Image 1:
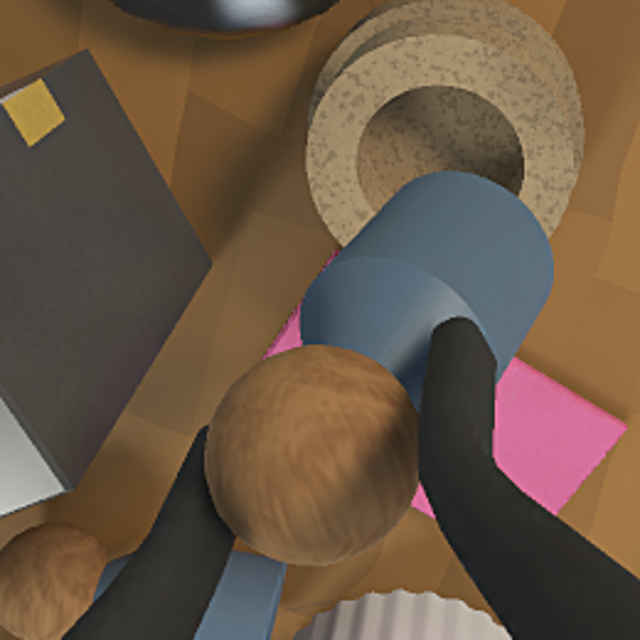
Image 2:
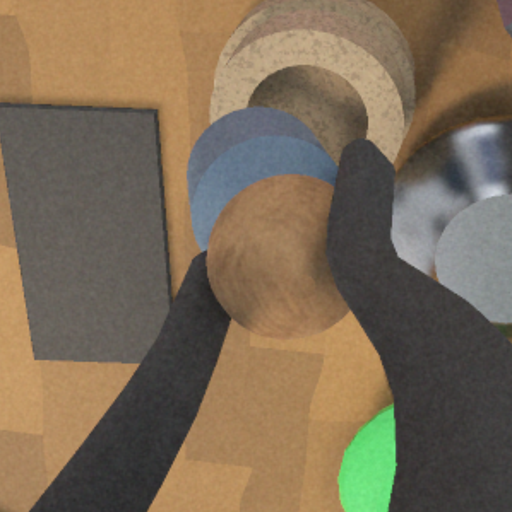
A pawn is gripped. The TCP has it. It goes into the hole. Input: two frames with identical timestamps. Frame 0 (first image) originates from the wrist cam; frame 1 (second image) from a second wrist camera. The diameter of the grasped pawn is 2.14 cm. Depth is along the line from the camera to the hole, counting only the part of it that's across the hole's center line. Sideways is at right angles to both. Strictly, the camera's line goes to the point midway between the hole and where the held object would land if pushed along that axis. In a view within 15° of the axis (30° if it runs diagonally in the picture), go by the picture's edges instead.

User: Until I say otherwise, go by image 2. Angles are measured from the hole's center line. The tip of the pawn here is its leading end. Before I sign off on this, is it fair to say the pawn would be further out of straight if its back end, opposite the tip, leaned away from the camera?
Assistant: No
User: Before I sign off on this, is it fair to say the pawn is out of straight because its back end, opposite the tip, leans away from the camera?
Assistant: No
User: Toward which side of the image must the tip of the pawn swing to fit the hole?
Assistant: Right
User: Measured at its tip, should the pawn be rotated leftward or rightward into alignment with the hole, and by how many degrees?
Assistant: Rightward, 12°
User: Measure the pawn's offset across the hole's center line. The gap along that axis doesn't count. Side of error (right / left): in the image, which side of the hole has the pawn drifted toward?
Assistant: Left
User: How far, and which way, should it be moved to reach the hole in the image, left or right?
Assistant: 5.2 mm right
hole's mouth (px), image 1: (440, 167)
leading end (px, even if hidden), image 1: (466, 253)
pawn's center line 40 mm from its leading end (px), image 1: (301, 473)
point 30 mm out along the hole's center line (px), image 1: (422, 256)
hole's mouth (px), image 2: (307, 122)
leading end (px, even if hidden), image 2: (256, 172)
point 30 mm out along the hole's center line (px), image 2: (282, 202)
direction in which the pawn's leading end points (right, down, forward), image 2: [-0.29, -0.19, 0.94]
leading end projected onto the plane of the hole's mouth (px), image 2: (279, 114)
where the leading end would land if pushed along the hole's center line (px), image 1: (474, 186)
